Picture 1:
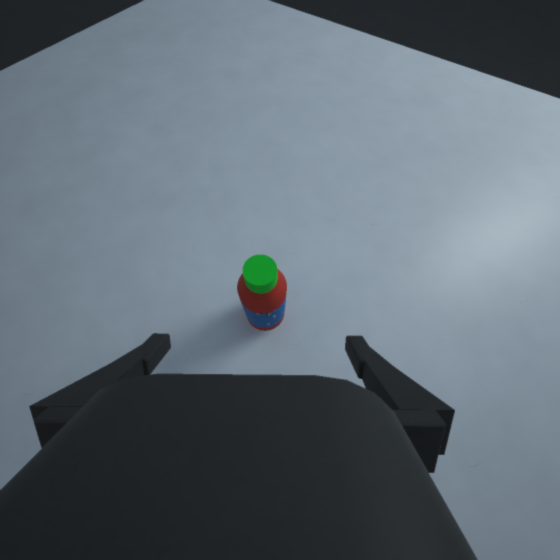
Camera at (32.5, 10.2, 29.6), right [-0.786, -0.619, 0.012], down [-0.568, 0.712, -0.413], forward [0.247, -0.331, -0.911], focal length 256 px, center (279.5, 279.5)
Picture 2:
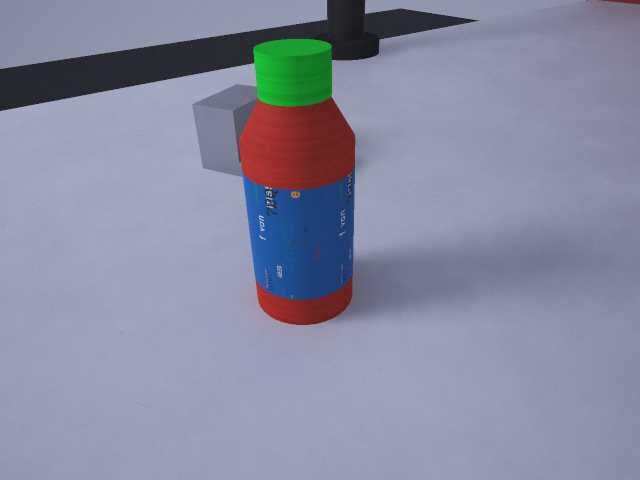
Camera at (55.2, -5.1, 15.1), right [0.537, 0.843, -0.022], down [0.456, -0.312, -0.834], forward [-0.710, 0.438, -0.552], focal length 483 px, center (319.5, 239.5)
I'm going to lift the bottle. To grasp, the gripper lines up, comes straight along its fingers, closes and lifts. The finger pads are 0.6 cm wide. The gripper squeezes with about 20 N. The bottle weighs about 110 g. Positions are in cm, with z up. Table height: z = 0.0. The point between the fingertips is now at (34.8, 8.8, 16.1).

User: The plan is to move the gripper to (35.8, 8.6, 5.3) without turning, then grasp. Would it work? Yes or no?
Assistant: No

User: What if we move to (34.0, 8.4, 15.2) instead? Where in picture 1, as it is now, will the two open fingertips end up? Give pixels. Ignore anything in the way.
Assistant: (192, 348) and (357, 350)
